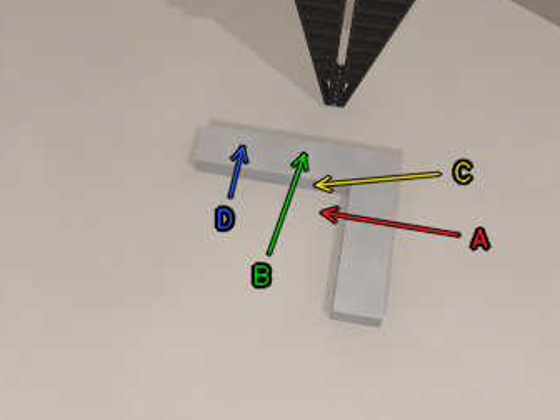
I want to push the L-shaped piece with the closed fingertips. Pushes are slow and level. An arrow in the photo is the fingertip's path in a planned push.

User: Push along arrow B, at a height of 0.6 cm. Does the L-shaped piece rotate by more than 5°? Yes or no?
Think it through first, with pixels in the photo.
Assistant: The push goes from (269, 253) to (304, 154).
In the photo, it goes mostly up.
The center of mass is at (322, 197).
The push's line passes left of the center of mass.
Pushing up, left of the center of mass, turns it clockwise.
Answer: Yes
